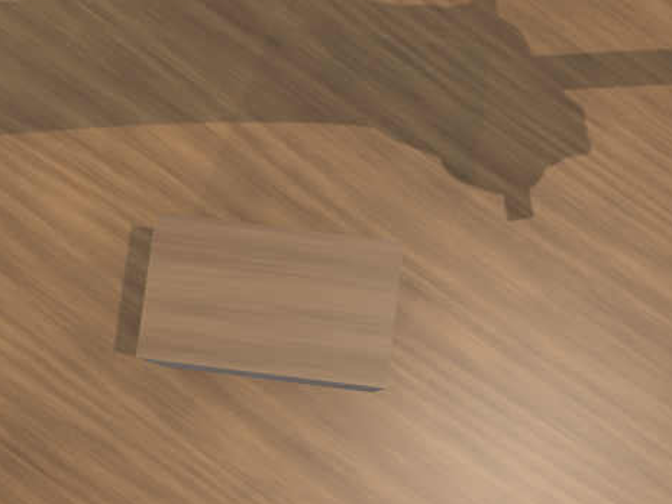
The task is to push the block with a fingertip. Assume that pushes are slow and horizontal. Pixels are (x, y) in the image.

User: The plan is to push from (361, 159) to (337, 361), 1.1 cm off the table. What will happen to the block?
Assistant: It slides, and turns clockwise by about 60° (seen from above).
